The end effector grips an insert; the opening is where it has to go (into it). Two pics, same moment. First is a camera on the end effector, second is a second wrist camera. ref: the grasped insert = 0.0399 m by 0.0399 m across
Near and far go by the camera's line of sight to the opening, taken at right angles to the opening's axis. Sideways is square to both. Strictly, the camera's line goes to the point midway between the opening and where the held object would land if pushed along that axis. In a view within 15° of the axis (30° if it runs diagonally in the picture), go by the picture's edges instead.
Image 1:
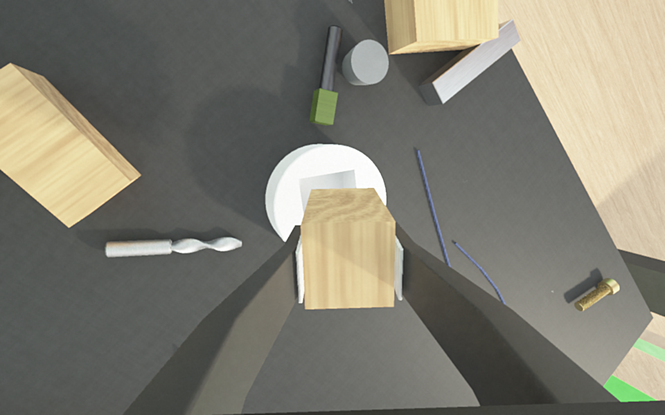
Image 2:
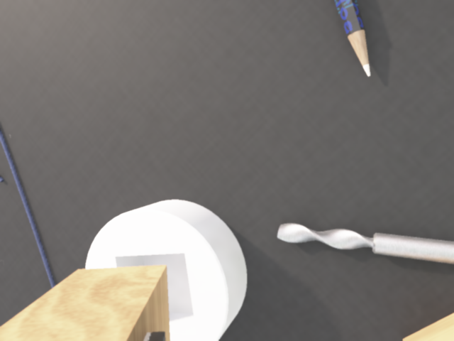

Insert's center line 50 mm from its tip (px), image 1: (346, 246)
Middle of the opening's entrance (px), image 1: (331, 203)
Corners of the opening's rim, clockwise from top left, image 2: (114, 256), (184, 252), (196, 335), (126, 332)
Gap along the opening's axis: 31 mm
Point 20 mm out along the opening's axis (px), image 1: (341, 208)
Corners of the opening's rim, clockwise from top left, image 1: (298, 178), (354, 169), (360, 225), (306, 237)
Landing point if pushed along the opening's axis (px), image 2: (158, 286)

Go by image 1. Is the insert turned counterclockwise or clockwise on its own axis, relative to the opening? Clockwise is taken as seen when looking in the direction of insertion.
Clockwise

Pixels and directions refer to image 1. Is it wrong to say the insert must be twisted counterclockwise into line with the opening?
No

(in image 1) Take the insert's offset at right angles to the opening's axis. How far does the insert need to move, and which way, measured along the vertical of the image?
6 mm toward the top

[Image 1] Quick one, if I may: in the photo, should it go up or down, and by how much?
Up, 6 mm
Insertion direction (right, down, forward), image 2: [0.34, -0.08, 0.94]
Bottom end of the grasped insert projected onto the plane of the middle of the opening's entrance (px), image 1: (327, 209)
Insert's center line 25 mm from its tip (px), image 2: (108, 335)

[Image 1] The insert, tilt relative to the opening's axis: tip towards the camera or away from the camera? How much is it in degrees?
Away, 16.5°

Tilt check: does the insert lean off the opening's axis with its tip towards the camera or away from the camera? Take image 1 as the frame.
Away
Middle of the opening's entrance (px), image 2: (154, 294)
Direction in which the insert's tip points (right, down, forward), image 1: [-0.01, -0.25, 0.97]
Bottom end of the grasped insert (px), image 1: (343, 218)
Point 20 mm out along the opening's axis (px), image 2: (133, 310)
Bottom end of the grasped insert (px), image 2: (124, 310)

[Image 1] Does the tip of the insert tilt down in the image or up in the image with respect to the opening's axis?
Up

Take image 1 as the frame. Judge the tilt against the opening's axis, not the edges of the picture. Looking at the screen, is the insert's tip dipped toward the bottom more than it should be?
No

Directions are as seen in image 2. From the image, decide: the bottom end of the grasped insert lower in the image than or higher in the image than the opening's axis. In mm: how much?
Higher, 2 mm

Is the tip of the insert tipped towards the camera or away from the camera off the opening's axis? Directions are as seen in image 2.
Away

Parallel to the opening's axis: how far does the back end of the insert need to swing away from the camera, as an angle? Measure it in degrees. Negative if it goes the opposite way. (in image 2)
18.6
